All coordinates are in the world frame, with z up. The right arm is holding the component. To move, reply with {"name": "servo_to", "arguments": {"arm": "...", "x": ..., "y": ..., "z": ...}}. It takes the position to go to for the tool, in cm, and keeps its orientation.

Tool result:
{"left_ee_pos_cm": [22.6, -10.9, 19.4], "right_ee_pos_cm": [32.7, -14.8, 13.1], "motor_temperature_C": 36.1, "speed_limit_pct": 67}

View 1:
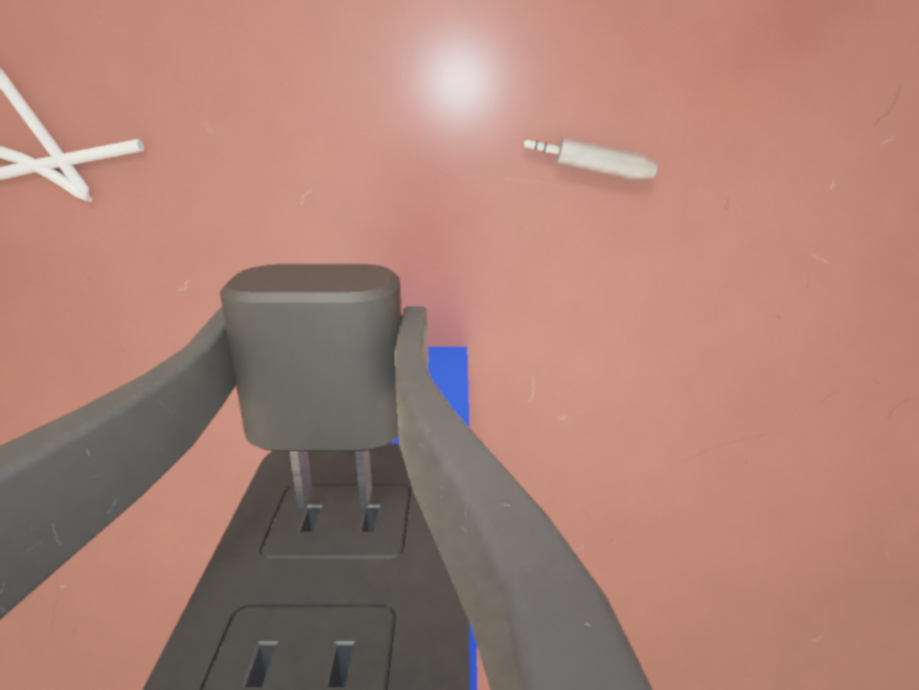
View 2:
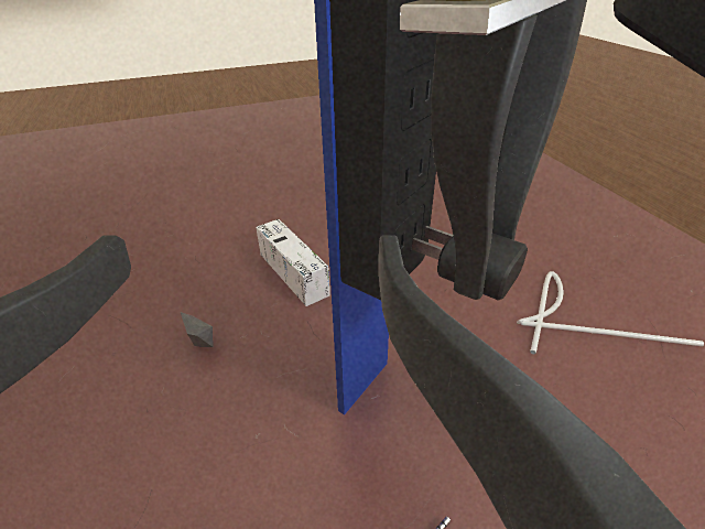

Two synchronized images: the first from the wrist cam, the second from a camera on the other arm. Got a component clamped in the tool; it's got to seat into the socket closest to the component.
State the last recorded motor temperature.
36.1 C

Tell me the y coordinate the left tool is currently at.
-10.9 cm

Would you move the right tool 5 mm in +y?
{"name": "servo_to", "arguments": {"arm": "right", "x": 32.7, "y": -14.3, "z": 13.1}}
